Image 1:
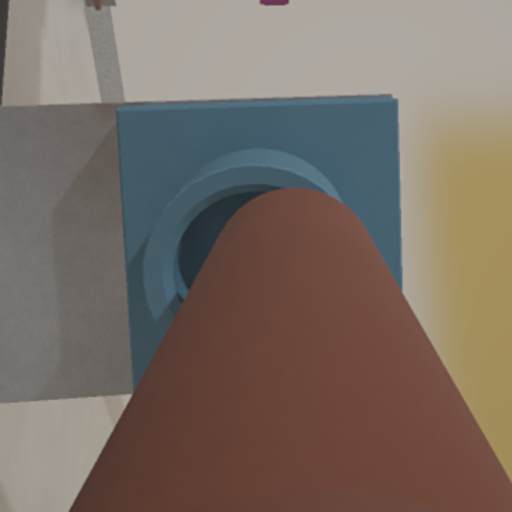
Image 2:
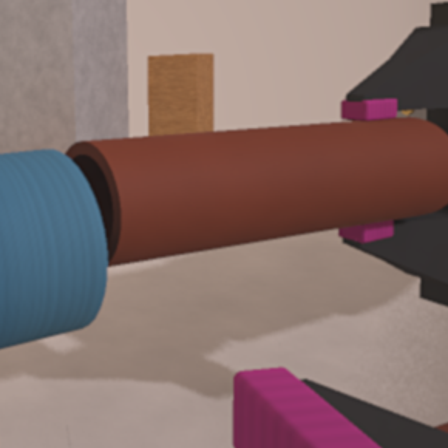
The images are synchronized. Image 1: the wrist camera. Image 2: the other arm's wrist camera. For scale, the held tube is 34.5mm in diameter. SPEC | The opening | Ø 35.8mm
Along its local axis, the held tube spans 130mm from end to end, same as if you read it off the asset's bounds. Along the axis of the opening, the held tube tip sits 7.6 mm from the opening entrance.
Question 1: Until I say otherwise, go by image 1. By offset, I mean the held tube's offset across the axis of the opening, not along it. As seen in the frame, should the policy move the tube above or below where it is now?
Below

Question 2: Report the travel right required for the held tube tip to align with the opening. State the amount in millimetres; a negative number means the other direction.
-8.5

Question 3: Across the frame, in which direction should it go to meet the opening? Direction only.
left

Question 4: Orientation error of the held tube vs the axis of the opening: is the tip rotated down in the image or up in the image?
down
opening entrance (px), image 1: x=255, y=273
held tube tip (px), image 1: x=294, y=268
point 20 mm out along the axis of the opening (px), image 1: x=252, y=299
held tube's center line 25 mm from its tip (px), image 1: x=295, y=298
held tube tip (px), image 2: x=86, y=204
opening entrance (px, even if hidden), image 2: x=58, y=237
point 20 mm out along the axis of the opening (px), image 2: x=119, y=226
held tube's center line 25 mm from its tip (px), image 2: x=162, y=195
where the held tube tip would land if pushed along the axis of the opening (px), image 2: x=61, y=208
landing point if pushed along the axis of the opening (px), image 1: x=293, y=260
